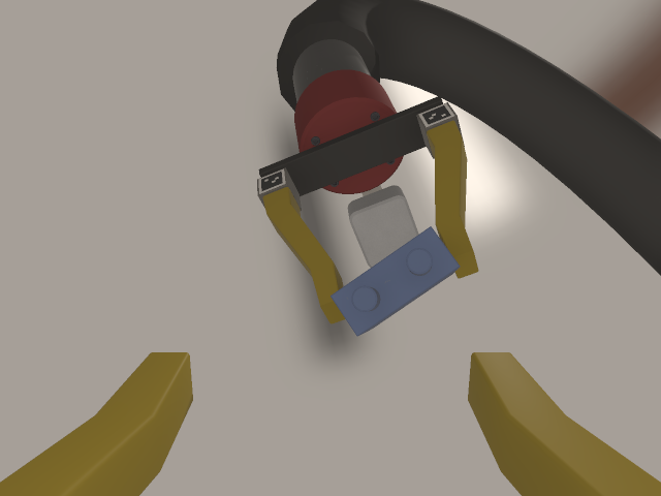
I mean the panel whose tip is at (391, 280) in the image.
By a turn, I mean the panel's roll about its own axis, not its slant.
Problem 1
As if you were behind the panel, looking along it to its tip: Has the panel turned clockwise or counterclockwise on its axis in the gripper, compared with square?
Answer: Clockwise
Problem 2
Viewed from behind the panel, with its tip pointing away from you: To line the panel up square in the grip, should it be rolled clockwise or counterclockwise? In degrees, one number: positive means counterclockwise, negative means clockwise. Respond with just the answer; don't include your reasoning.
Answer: +14.6
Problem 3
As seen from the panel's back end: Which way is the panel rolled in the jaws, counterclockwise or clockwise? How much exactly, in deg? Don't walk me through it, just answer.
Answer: 14.6 degrees clockwise
